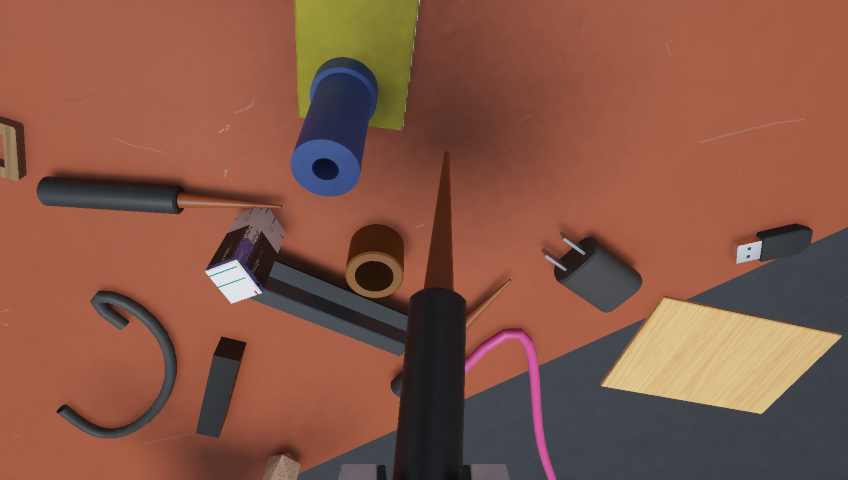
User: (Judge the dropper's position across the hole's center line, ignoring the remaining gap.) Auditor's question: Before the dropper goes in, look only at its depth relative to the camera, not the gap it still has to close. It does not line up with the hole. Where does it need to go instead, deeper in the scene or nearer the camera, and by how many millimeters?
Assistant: Deeper in the scene, 18.8 mm
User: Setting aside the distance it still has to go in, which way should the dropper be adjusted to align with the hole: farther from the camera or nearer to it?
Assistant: Farther
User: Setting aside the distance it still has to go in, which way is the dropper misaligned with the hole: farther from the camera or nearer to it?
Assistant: Nearer
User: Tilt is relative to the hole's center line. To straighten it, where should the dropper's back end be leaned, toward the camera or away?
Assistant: It should be leaned toward the camera.
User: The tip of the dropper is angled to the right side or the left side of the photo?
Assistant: It is angled to the right side.
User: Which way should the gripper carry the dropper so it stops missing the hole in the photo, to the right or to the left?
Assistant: It should carry it to the left.
